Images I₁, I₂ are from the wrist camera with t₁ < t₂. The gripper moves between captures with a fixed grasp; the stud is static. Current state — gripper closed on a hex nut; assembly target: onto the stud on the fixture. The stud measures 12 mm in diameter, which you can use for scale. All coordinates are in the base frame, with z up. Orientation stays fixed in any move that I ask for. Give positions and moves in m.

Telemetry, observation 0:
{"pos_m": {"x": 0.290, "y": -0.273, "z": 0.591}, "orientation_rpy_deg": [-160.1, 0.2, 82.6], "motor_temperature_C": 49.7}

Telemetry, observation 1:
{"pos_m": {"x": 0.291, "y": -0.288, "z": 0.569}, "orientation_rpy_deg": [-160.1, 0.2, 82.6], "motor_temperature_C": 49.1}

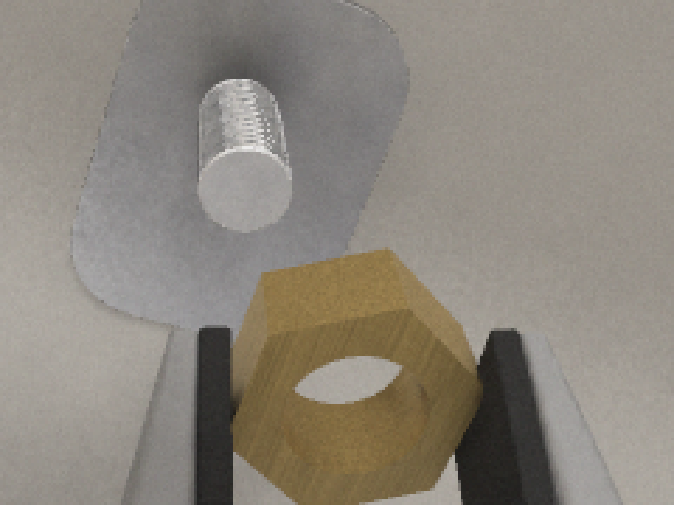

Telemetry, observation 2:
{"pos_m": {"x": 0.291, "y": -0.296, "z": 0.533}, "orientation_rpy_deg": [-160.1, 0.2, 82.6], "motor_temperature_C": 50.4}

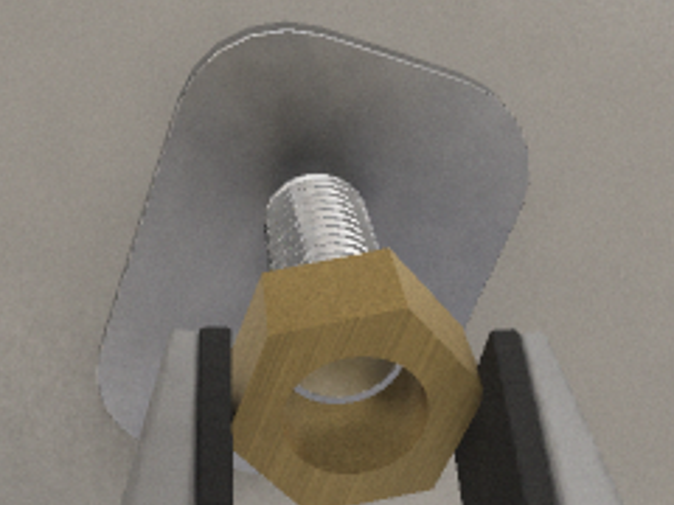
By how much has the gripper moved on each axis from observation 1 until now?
{"x": 0.000, "y": -0.008, "z": -0.036}

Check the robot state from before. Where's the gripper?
{"x": 0.291, "y": -0.296, "z": 0.533}

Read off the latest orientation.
[-160.1, 0.2, 82.6]

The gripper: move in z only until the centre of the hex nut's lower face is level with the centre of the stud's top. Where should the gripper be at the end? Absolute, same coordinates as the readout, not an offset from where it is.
{"x": 0.291, "y": -0.296, "z": 0.533}
